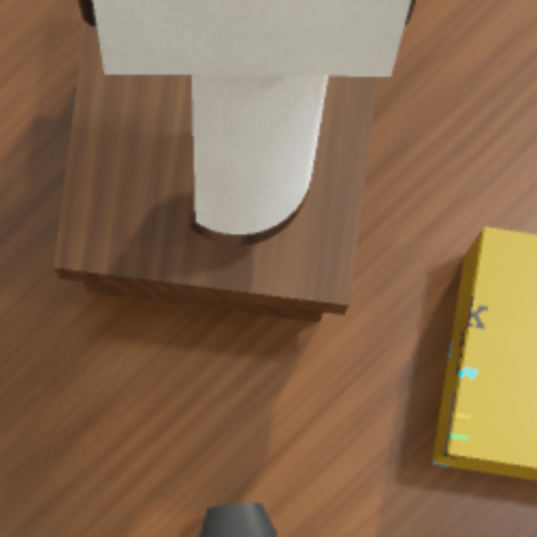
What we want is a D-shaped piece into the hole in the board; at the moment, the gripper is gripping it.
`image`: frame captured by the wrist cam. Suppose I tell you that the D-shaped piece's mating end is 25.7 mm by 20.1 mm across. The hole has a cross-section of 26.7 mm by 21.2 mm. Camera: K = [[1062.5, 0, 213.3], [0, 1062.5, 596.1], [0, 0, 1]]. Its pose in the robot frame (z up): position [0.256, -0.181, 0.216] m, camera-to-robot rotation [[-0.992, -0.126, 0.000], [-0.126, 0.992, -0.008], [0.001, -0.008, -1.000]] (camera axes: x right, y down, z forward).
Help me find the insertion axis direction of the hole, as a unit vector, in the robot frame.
[0.00, 0.00, -1.00]
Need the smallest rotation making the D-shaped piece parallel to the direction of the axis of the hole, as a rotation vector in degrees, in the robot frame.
[-8, -1, 0]
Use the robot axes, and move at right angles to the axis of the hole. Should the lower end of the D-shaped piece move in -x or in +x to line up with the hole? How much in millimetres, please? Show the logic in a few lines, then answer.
Move right ≈ 0.0 mm, along [-1.00, -0.07, 0.00]
Move away from the camera ≈ 2.7 mm, along [0.07, -1.00, 0.00]
x: 0.0 × -1.0 + 2.7 × 0.07 = 0.2 mm
=> +x, 0.2 mm
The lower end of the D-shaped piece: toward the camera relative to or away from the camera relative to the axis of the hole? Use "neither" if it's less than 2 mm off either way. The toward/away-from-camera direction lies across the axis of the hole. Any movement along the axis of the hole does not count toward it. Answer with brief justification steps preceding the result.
Bottom at (238, 165), hole at (238, 173)
Gap along the axis ≈ 9.9 mm
Pushed straight in, it lands at (237, 188)
Its miss has a component of 14.6 px toward the camera
Scale that way ≈ 5.42 px/mm
Offset = 14.6 / 5.42 = 2.7 mm
=> toward
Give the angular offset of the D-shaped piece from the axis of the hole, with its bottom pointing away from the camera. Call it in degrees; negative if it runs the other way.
-9
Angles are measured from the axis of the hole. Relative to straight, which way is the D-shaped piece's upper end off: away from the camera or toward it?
Its upper end is off away from the camera.
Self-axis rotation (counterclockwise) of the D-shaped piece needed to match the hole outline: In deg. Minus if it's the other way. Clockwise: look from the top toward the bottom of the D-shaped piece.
-7
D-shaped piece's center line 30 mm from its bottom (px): (243, 52)
